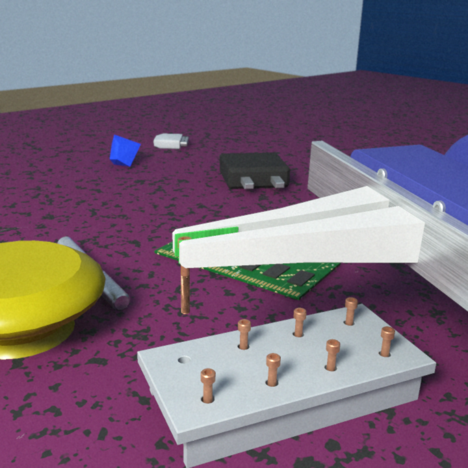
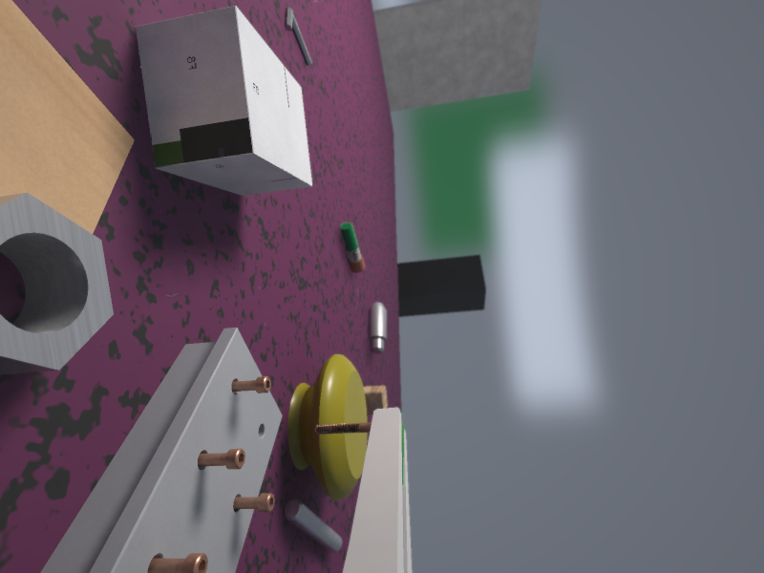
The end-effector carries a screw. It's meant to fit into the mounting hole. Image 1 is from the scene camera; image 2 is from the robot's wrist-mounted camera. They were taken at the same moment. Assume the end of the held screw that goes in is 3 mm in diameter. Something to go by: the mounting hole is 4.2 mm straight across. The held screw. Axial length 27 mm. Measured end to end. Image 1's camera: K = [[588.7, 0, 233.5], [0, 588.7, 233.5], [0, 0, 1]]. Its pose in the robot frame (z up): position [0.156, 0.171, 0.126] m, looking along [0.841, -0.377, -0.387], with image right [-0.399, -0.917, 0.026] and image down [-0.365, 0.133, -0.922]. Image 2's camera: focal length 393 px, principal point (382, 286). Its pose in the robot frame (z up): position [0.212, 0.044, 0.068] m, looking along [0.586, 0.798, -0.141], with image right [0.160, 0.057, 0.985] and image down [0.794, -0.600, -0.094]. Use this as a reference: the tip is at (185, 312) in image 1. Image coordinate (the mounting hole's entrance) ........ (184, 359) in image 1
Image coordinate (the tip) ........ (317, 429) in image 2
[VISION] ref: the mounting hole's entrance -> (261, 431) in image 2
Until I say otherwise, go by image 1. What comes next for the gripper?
Move the screw 0.6 mm left. Then push it straight in.
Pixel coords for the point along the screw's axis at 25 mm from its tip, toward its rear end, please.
(185, 243)
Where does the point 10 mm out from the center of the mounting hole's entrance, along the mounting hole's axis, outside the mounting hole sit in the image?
(184, 334)
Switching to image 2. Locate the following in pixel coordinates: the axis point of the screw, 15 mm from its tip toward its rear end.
(363, 427)
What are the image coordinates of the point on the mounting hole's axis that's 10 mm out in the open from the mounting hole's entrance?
(291, 429)
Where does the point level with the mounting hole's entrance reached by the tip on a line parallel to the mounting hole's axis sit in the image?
(261, 432)
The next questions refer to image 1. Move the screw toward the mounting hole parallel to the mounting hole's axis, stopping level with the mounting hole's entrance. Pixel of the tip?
(185, 359)
